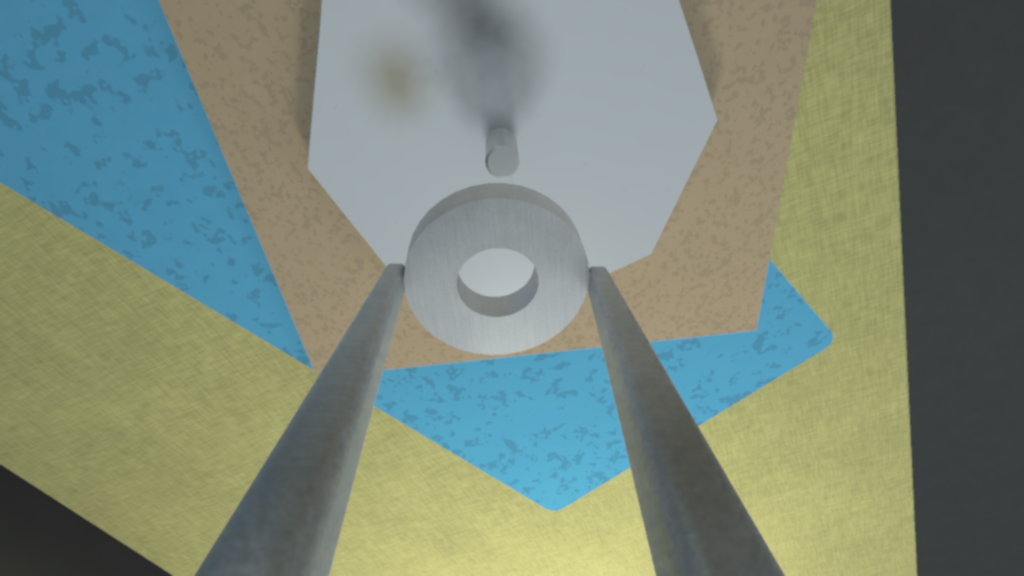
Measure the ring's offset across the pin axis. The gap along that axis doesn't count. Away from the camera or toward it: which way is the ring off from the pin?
away
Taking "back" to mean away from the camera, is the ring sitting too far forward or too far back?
too far back
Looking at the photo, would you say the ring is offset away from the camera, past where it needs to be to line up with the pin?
Yes
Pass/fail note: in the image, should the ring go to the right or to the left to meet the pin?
To the right
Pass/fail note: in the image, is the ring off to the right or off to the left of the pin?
Off to the left
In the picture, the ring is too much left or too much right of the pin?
Too much left
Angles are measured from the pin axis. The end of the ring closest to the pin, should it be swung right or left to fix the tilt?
It should be swung right.
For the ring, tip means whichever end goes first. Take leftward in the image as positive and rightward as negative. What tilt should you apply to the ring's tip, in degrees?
-2°
